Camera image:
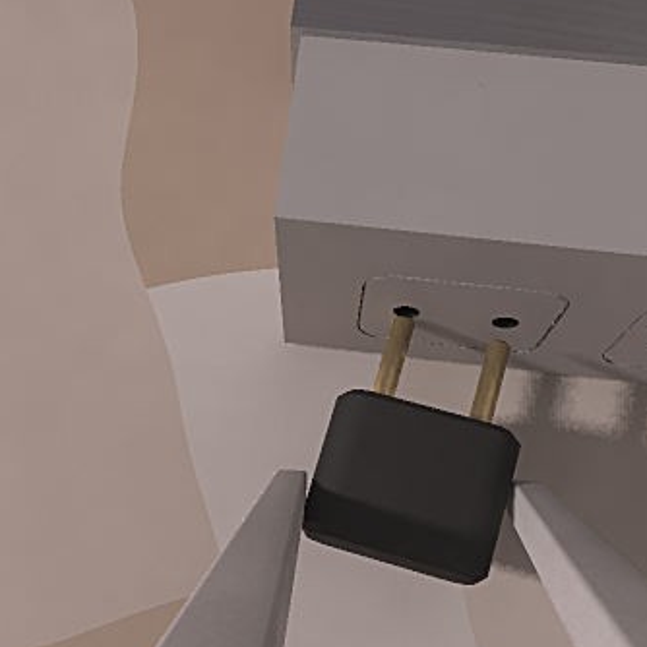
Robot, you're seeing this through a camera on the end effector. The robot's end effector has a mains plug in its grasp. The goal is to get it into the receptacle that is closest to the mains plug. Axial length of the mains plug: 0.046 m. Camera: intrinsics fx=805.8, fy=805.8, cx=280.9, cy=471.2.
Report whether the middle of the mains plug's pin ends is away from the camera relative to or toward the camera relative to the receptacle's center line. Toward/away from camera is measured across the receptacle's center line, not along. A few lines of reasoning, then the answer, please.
Tip at (452, 331), receptacle at (455, 317)
Gap along the axis ≈ 2.0 mm
Pushed straight in, it lands at (453, 322)
Its miss has a component of 4.9 px away from the camera
Scale that way ≈ 2.1 px/mm
Offset = 4.9 / 2.1 = 2.3 mm
Final answer: Away
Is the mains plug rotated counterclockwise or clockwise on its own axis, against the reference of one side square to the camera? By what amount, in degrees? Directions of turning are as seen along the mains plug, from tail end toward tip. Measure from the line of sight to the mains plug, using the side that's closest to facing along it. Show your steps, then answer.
Across its tip, its midline runs from (394, 316) to (510, 346)
Square to the camera, that would run from (394, 317) to (511, 345)
So it's rolled about 2° clockwise
Final answer: Clockwise, 2°
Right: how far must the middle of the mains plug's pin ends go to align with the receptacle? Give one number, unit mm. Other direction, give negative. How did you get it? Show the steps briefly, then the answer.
Tip at (452, 331), receptacle at (455, 317)
Gap along the axis ≈ 2.0 mm
Pushed straight in, it lands at (453, 322)
Its miss has a component of 2.2 px left
Scale that way ≈ 5.26 px/mm
Offset = 2.2 / 5.26 = 0.4 mm
Final answer: 0.4
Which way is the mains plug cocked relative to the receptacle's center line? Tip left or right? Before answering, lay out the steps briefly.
Tip at (452, 331)
30 mm back along its center line: (412, 475)
If it were straight, that would be at (438, 481)
The difference has a component of 26.2 px left
At about 5.42 px/mm, that's 26.2 / 5.42 = 4.8 mm
Its tail end leans asin(4.8 / 30) = 9° that way, so its tip points right
Final answer: Right
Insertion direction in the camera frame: [0.13, -0.97, 0.20]
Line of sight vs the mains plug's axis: 66°
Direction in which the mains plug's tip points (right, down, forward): [0.29, -0.94, 0.19]
